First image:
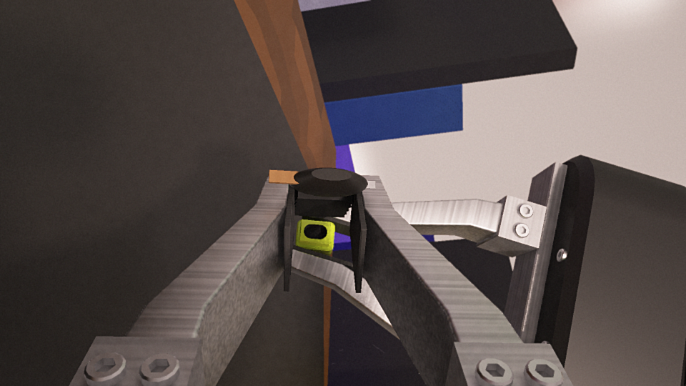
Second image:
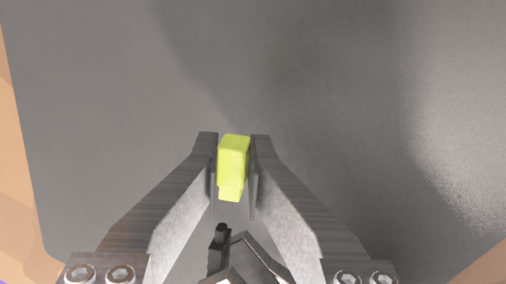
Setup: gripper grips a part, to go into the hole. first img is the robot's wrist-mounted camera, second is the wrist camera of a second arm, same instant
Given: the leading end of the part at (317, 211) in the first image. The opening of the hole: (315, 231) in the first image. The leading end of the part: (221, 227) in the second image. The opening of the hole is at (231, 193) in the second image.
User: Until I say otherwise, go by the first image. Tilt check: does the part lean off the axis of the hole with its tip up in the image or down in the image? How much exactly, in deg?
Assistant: 0 degrees
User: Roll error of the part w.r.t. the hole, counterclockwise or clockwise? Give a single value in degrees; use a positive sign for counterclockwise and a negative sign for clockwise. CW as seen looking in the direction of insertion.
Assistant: 4
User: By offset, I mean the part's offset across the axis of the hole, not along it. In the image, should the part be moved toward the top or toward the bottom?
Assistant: Bottom
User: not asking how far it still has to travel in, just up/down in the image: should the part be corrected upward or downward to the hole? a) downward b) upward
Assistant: a
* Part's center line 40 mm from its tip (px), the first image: (329, 179)
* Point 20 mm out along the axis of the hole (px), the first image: (316, 220)
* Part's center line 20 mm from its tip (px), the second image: (218, 263)
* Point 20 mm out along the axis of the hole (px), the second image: (229, 231)
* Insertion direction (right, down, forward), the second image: [0.08, -0.90, -0.43]
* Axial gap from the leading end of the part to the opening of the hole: 18.2 mm
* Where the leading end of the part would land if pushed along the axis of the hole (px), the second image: (223, 192)
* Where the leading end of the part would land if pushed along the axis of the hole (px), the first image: (316, 222)
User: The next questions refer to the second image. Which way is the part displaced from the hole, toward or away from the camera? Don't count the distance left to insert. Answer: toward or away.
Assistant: away
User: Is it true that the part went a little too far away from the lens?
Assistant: Yes
